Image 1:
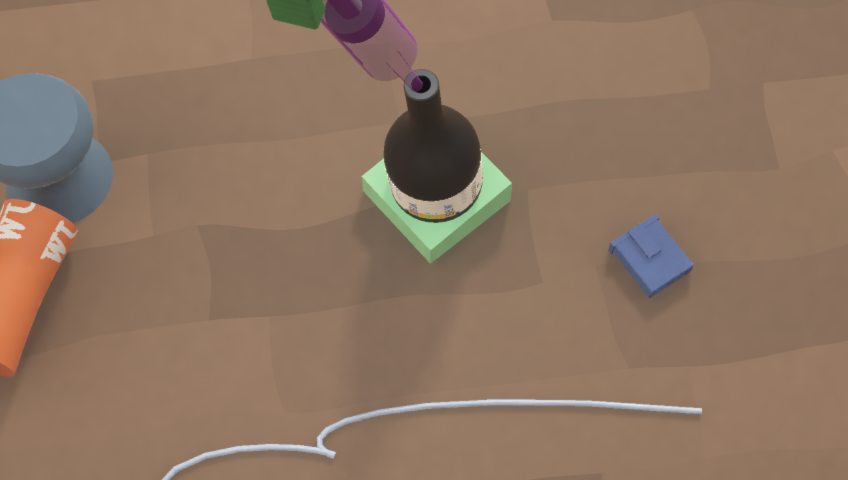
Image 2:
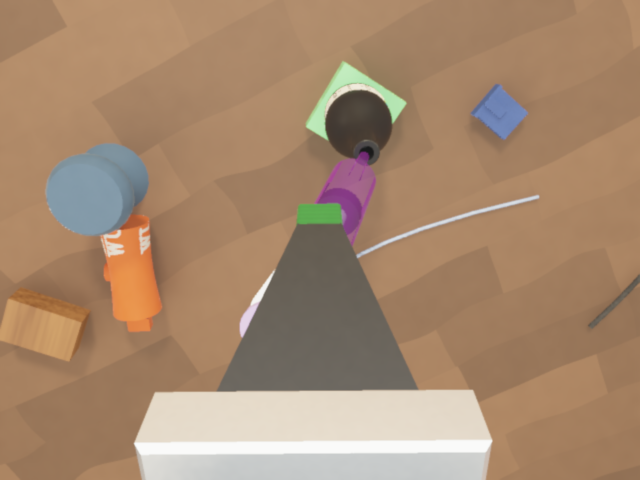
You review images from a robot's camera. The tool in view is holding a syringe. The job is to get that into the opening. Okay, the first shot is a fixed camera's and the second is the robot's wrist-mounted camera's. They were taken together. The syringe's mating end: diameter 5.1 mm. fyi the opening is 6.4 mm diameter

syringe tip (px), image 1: (416, 85)
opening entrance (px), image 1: (421, 84)
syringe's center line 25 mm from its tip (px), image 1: (387, 51)
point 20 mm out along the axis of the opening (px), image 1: (416, 53)
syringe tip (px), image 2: (364, 156)
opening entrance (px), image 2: (366, 153)
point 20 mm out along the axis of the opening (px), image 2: (370, 167)
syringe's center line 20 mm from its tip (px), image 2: (355, 176)
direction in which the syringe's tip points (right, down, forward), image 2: [0.25, -0.51, 0.82]
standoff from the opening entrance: 0.7 mm
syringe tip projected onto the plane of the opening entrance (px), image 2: (364, 156)
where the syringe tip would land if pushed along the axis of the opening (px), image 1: (416, 86)

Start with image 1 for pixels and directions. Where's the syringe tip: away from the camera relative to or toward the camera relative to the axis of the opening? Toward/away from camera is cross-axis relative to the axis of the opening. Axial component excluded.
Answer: toward

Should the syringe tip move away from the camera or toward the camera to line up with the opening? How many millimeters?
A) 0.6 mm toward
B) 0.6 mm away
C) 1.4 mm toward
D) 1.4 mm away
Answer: B

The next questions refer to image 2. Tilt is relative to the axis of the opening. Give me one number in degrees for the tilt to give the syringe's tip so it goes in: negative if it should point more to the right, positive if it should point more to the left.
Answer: +16°
